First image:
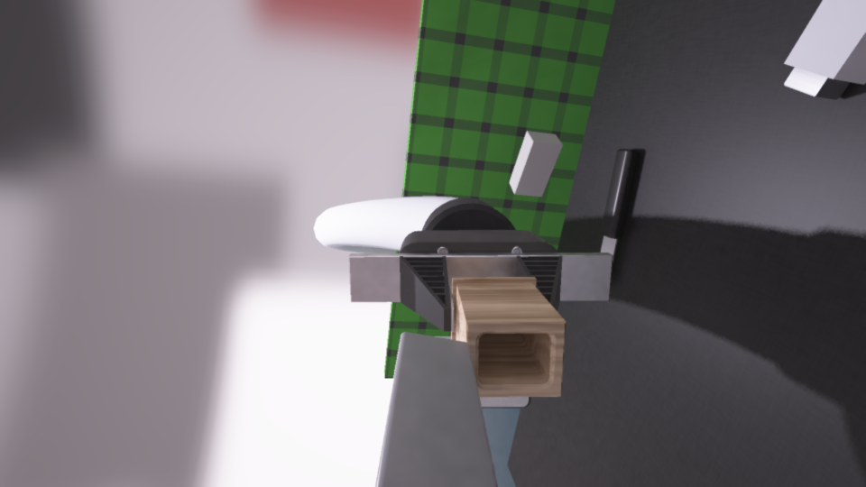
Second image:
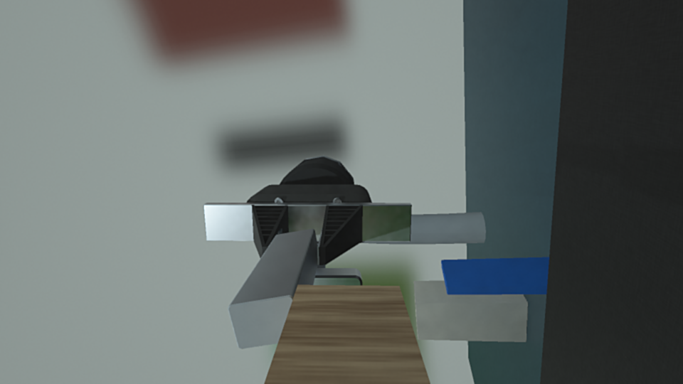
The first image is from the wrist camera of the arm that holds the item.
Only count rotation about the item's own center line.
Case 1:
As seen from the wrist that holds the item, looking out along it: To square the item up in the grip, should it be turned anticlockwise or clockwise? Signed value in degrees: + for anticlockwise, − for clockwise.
10
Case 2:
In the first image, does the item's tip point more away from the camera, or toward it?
Away
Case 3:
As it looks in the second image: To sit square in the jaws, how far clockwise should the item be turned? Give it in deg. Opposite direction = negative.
10
